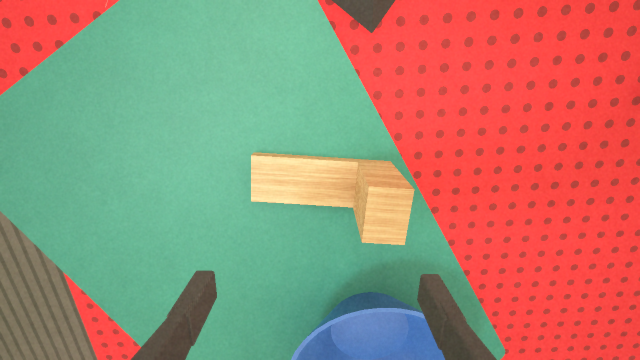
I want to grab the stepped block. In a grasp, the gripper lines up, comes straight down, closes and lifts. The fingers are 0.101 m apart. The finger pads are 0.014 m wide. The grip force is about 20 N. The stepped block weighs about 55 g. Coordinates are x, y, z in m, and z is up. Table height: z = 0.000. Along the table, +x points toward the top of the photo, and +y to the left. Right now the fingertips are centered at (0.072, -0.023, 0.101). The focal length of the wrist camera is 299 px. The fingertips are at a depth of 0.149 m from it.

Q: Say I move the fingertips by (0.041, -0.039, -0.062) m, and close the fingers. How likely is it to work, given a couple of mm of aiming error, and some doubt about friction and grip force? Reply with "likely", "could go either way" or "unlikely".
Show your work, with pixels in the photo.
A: Open fingertips: (300, 169) and (454, 172)
Their height above the table: 0.038 m
Way in: clear.
The fingers overlap it by 0.025 m from their tips.
Width at the pads: 0.026 m
Once gripped, the pads press on it head-on.
Weight: about 55 g
Center of mass: (352, 191), 0.024 m horizontally from the middle of where it's gripped
The pads can hold that.
Answer: likely

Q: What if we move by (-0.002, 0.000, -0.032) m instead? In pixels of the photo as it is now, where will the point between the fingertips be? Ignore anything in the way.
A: (318, 253)

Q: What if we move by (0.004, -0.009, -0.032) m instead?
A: (333, 244)
